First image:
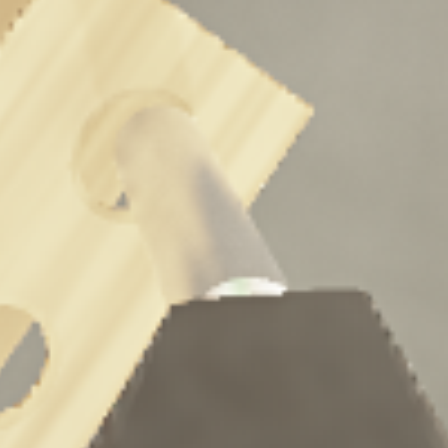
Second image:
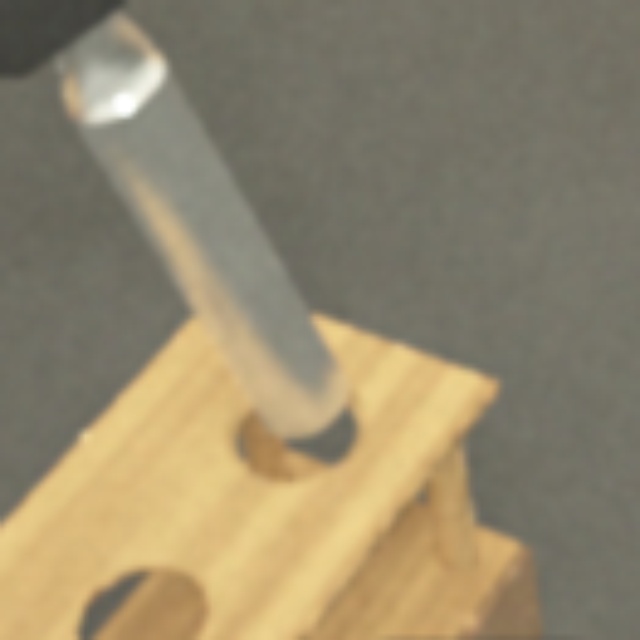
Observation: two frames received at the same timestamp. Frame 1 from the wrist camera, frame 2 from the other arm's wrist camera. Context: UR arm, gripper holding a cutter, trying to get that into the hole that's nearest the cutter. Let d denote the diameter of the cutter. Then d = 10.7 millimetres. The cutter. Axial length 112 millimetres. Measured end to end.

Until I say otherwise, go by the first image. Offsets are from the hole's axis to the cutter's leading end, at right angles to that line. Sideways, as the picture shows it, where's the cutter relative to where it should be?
Too far right
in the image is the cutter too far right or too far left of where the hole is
too far right
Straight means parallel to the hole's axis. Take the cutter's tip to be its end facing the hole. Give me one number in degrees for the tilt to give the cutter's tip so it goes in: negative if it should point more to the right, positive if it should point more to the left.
+14°
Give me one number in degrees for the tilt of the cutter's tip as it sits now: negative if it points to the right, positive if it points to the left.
-14°
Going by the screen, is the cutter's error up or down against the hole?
The error is up on the screen.
